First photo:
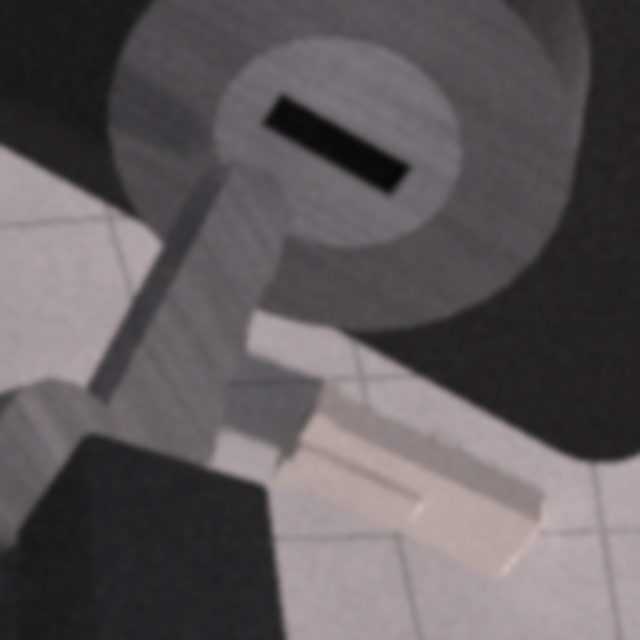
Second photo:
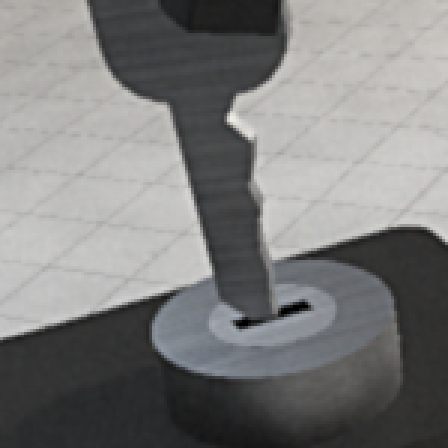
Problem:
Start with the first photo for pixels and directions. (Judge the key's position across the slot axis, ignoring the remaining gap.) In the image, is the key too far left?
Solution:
Yes
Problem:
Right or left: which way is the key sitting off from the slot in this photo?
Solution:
left
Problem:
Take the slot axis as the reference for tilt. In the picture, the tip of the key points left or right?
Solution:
right
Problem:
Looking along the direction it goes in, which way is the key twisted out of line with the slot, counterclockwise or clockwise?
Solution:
It's twisted 31° clockwise out of line.
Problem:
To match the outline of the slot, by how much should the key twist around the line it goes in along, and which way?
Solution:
Anticlockwise, 31°.
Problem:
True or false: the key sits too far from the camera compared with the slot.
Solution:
True
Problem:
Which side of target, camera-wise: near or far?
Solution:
Far.
